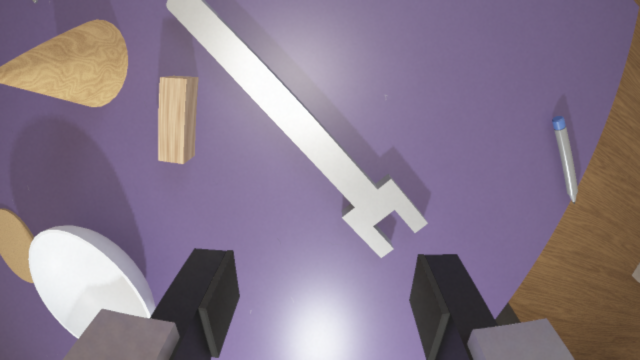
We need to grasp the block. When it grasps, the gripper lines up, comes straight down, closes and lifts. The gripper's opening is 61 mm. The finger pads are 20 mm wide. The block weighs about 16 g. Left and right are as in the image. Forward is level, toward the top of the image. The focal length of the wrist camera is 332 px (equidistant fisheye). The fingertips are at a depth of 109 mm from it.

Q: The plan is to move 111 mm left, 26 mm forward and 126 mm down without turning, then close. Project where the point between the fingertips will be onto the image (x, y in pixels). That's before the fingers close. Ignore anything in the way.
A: (172, 131)

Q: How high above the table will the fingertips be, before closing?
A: 12 mm

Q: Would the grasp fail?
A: No.
